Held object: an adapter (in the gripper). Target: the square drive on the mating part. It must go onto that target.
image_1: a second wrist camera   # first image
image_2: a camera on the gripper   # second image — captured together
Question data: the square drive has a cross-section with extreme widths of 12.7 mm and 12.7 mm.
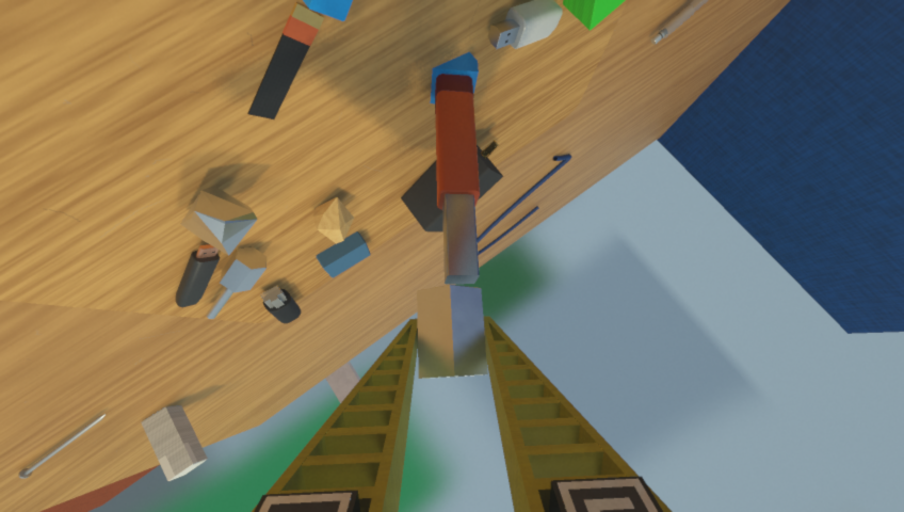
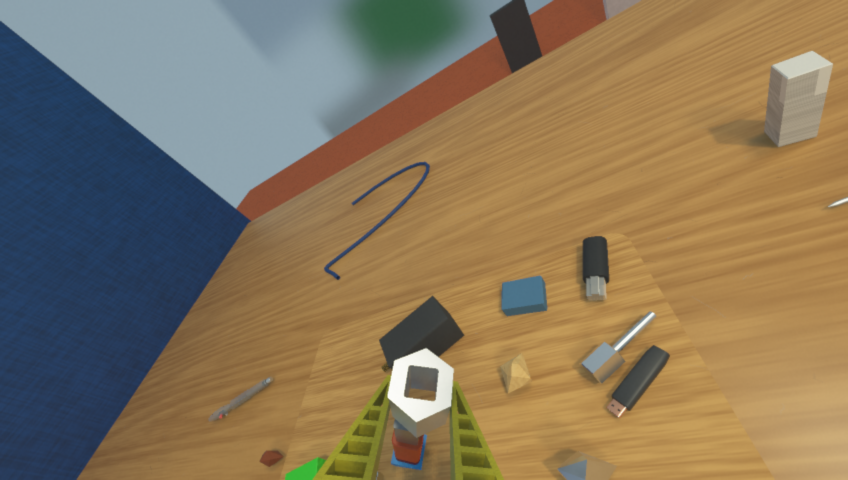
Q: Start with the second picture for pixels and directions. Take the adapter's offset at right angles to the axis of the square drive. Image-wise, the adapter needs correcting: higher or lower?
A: Lower
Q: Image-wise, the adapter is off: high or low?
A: High
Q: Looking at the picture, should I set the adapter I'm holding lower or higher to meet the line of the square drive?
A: lower
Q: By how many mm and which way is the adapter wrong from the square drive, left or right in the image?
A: 6 mm right
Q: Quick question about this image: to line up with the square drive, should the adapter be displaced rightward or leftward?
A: It should be displaced leftward.
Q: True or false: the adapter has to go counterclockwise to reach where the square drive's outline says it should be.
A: False.
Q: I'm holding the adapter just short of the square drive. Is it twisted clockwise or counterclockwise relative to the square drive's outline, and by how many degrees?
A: Counterclockwise, 3 degrees.
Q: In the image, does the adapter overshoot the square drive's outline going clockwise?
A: No.
